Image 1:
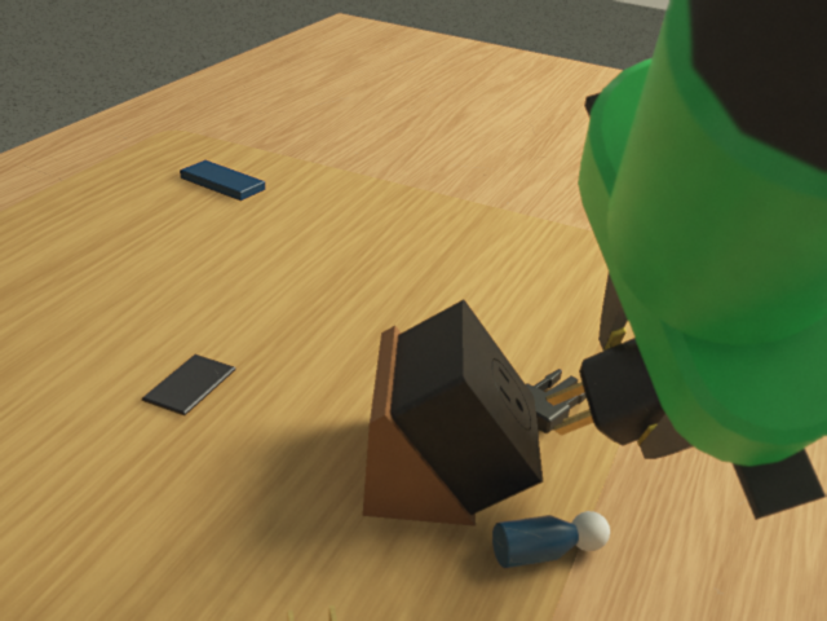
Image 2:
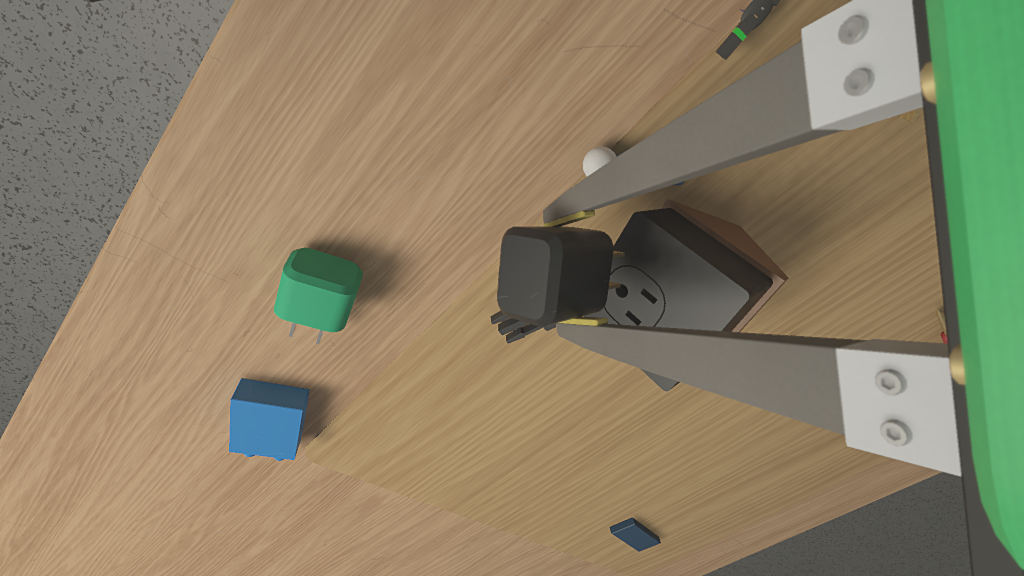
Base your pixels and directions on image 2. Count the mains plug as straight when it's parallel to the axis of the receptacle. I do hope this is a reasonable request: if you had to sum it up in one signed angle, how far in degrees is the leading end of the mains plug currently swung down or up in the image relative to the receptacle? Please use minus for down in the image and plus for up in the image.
-3°
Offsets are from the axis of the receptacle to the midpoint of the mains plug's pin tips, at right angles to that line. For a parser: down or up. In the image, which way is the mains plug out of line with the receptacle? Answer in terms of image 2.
up
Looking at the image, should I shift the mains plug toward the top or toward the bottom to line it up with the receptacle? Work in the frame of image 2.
Shift it toward the bottom of the image.
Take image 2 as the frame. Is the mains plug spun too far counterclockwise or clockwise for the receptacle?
Counterclockwise
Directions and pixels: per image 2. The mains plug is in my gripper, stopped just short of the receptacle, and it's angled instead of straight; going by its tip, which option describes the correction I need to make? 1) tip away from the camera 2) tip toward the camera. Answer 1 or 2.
2
